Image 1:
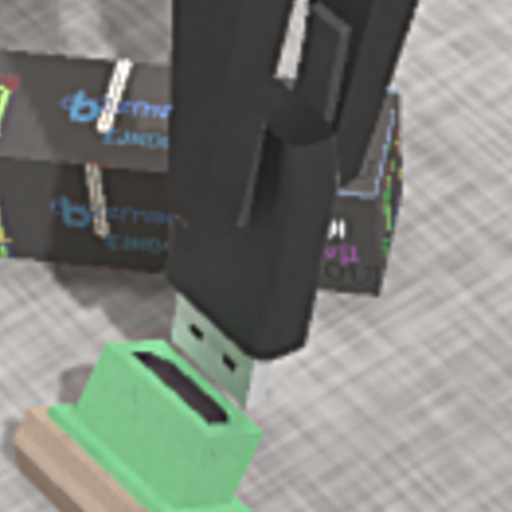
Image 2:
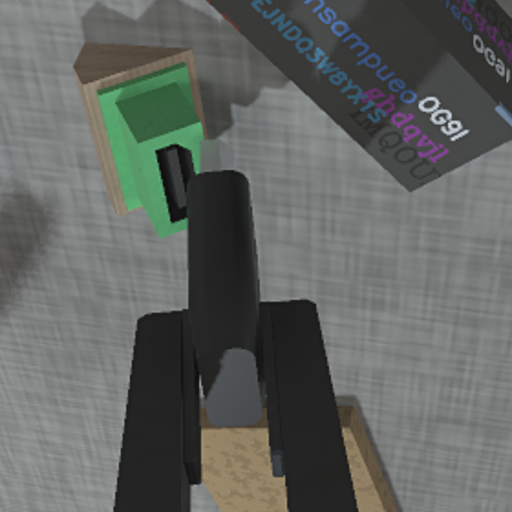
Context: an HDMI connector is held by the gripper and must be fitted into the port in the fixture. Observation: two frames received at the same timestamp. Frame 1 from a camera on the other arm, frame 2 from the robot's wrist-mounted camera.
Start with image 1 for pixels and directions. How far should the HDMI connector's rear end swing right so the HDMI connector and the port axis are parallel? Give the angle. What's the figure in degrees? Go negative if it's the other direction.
+11
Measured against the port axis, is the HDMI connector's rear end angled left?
Yes
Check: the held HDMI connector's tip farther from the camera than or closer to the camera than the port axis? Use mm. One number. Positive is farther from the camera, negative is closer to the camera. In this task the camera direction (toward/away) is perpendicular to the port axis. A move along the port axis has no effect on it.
+4.8
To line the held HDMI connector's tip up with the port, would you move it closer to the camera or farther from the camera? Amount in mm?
Closer, 4.8 mm
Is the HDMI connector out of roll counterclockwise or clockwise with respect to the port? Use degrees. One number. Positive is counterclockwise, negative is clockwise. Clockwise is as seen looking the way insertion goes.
-1
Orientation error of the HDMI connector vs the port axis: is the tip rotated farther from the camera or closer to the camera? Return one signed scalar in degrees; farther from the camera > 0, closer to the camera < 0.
+17
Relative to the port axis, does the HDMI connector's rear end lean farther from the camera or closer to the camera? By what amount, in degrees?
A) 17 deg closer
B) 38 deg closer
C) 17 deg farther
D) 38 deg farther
A
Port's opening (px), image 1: [184, 387]
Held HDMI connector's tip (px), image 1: [223, 369]
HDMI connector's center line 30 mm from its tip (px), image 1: [261, 160]
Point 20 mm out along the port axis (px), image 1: [254, 239]
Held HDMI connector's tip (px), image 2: [221, 174]
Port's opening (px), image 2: [179, 182]
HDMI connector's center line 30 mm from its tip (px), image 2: [228, 339]
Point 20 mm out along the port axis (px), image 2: [232, 274]
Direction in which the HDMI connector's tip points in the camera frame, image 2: [-0.07, -0.75, 0.66]
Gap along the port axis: 1.9 mm
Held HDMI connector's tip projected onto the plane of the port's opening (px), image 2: [216, 167]
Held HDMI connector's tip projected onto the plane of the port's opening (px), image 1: [216, 383]
